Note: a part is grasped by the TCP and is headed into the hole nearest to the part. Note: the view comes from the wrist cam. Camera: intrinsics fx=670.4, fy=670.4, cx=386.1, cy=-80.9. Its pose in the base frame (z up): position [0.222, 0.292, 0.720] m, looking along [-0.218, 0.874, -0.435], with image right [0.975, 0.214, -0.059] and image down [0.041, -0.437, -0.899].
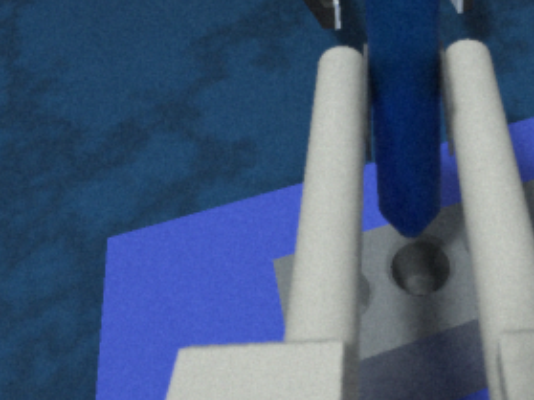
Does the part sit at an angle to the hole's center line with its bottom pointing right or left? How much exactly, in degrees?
Left, 1.0 degrees
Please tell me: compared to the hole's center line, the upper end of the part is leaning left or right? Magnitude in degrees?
Right, 1.0 degrees
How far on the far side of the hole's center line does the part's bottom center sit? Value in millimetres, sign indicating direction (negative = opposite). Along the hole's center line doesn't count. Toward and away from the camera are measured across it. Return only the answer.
-5.9
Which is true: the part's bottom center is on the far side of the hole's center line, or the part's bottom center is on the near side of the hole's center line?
Near side
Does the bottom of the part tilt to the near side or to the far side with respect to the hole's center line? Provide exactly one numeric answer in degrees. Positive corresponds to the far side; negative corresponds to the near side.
0.2
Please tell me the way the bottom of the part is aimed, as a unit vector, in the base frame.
[-0.02, 0.00, -1.00]
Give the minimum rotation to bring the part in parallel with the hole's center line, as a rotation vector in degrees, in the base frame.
[0, -1, 0]
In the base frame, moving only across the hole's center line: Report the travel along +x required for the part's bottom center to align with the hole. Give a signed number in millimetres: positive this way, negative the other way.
0.6
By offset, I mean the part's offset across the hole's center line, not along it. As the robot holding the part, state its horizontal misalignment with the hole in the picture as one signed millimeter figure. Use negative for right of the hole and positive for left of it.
+1.9 mm
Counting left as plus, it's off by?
1.9 mm
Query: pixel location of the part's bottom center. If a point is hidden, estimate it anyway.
[410, 228]
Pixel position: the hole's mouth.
[420, 263]
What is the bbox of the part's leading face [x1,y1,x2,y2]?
[398, 217, 422, 238]
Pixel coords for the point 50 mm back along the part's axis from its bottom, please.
[404, 68]
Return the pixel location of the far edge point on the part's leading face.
[410, 217]
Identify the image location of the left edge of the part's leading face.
[398, 228]
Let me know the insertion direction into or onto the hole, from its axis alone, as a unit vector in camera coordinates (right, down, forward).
[0.06, 0.90, 0.43]
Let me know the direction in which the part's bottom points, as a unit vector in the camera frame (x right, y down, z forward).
[0.04, 0.90, 0.44]
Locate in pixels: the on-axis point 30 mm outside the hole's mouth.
[415, 182]
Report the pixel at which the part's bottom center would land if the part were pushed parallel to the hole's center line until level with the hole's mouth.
[414, 283]
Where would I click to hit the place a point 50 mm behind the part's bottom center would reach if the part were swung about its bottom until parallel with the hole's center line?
[400, 67]
